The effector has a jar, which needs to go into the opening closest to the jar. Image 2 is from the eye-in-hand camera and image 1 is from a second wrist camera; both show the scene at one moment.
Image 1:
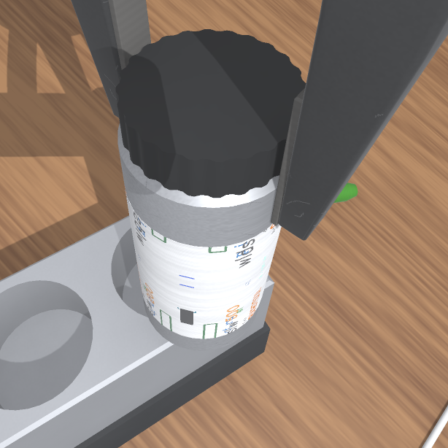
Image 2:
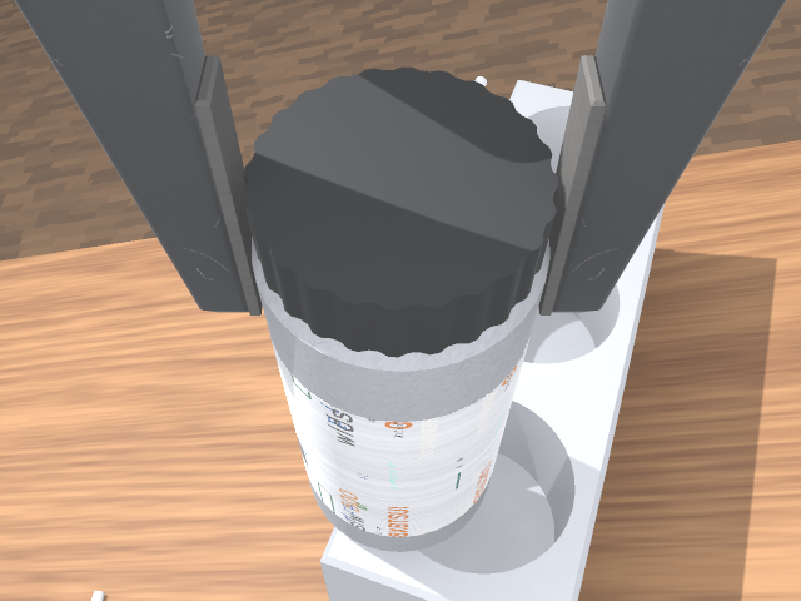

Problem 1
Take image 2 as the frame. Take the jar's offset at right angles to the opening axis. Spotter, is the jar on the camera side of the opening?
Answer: No
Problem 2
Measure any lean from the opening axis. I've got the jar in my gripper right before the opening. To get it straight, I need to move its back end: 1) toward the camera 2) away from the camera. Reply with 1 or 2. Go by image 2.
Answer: 2
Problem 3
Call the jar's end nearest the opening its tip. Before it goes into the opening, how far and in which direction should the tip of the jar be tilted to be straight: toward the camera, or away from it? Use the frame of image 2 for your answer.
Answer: 4° toward the camera
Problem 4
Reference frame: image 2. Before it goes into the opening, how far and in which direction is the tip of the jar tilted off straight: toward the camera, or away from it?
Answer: 4° away from the camera
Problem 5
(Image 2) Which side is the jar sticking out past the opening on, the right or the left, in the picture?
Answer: left
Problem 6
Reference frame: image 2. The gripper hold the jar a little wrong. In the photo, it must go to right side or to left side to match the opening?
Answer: Right side
